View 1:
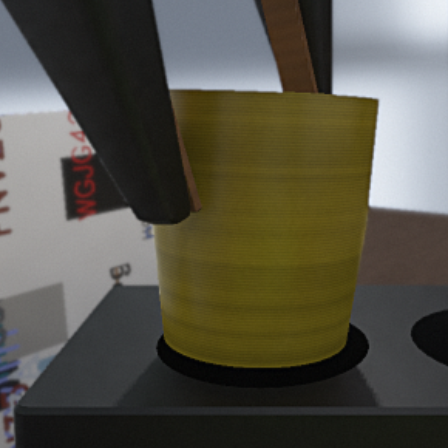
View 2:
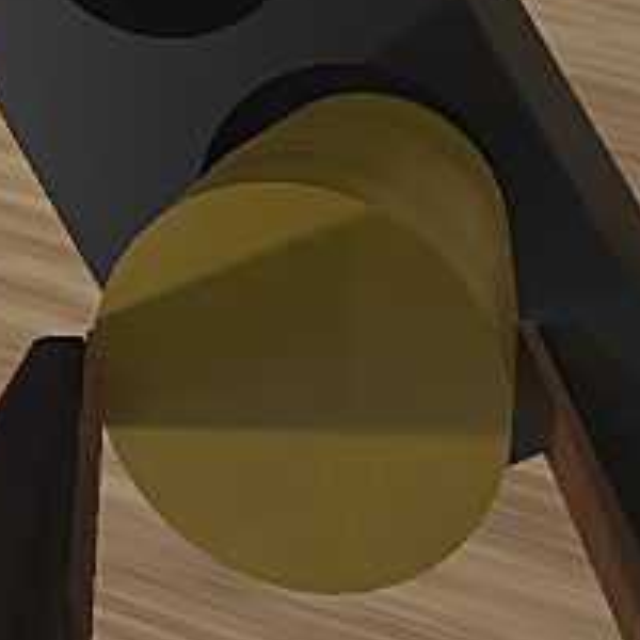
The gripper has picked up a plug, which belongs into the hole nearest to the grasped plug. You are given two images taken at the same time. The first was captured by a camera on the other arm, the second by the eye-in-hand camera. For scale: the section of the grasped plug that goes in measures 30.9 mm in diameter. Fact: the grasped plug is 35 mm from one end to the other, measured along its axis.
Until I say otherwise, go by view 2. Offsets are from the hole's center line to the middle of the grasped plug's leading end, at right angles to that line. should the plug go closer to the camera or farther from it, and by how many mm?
farther from the camera, 1.0 mm
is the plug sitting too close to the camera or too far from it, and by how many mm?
too close to the camera, 1.0 mm
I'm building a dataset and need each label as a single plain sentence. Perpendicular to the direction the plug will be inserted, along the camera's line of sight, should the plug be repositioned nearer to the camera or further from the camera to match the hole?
It should be repositioned further from the camera.
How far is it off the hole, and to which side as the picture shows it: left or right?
2.4 mm to the right
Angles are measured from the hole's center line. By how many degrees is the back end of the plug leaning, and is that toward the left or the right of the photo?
4°, toward the left.
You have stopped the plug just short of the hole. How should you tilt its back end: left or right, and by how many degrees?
Right, 4°
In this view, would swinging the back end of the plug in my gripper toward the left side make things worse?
Yes
